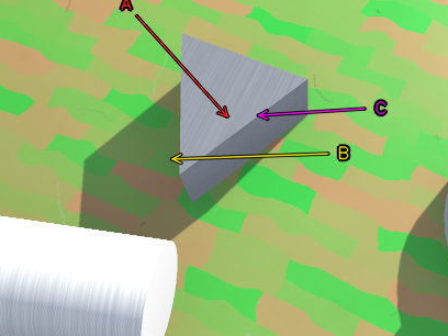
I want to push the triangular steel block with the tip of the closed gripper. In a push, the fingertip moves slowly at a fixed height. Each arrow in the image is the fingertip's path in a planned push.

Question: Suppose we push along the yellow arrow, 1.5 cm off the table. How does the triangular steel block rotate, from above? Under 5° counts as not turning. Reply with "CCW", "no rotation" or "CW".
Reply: CW
